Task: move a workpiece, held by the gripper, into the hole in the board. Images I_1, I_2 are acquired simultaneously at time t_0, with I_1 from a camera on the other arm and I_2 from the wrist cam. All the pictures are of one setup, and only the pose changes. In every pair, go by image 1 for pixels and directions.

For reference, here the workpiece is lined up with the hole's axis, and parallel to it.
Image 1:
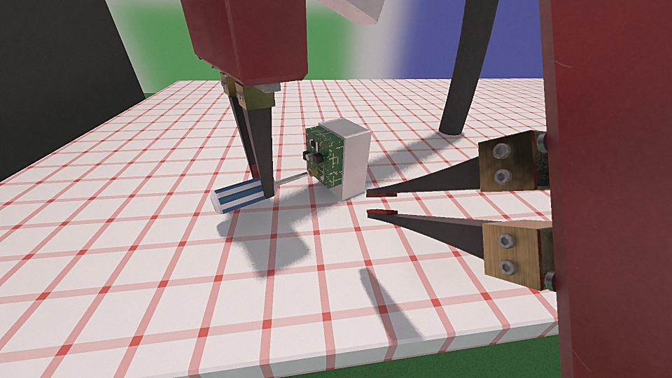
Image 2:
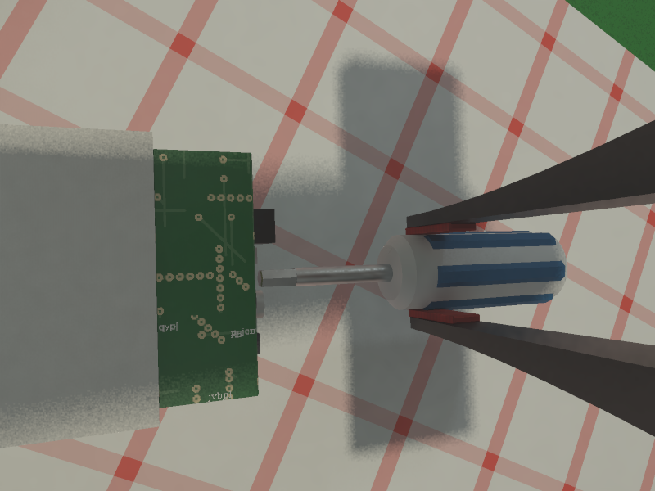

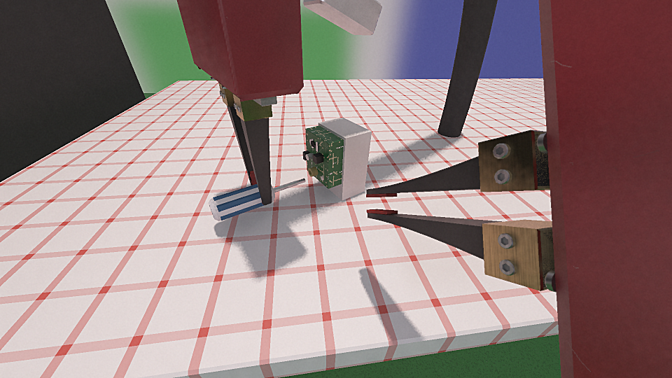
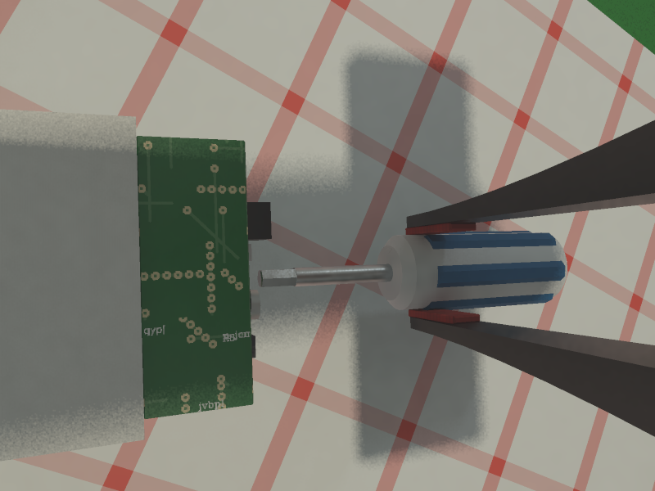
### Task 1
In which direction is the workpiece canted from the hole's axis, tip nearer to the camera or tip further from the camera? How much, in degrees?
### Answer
Nearer, 0.1°
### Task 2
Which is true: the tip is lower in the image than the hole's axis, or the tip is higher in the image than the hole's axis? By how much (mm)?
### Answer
Lower, 6.0 mm
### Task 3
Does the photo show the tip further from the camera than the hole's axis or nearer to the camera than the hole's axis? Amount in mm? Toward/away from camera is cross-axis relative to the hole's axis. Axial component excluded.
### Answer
Further, 5.1 mm
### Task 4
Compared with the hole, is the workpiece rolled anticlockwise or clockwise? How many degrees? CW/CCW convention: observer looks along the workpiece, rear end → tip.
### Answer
0.0°
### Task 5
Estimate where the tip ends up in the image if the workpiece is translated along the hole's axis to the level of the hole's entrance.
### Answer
(310, 178)

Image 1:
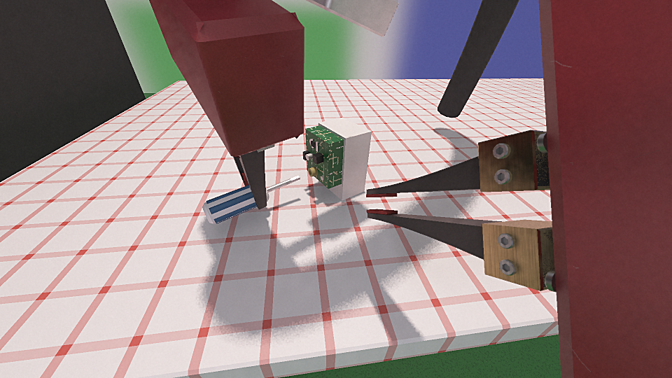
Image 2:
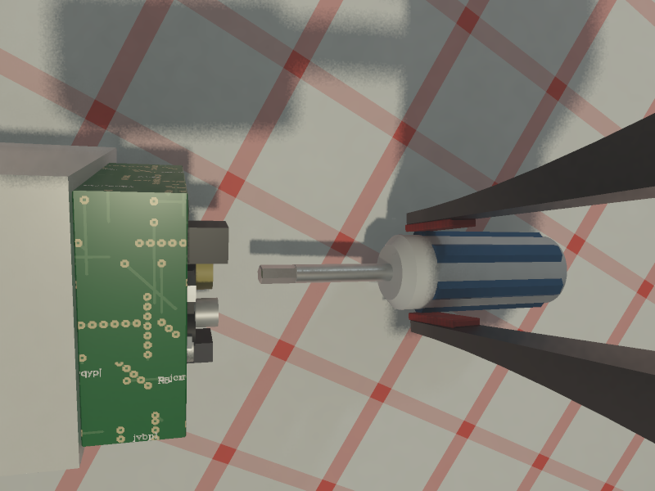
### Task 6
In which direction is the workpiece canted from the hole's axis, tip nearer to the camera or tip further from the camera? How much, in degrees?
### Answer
Nearer, 4.2°
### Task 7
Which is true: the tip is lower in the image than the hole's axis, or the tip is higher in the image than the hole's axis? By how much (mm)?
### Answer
Lower, 1.3 mm
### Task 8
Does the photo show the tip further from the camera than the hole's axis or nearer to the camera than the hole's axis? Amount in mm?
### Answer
Further, 3.9 mm
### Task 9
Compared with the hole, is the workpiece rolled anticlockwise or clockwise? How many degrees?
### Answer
Anticlockwise, 7.7°
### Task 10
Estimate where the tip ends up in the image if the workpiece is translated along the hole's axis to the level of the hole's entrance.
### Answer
(309, 174)

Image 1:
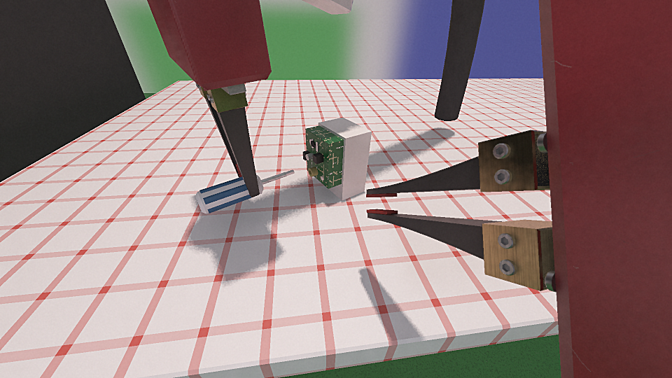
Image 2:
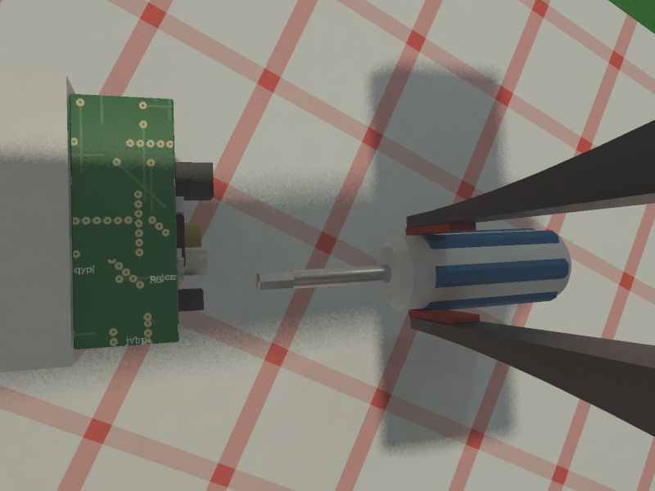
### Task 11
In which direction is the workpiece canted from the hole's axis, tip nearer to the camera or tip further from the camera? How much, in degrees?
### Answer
Further, 0.1°
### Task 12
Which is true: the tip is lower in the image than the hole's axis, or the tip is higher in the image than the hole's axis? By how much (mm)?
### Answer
Higher, 7.1 mm
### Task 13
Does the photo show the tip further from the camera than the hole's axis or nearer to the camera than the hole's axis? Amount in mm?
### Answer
Further, 9.4 mm
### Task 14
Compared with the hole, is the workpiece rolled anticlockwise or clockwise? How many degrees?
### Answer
0.0°
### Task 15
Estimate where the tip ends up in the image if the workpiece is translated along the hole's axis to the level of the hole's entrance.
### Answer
(305, 167)
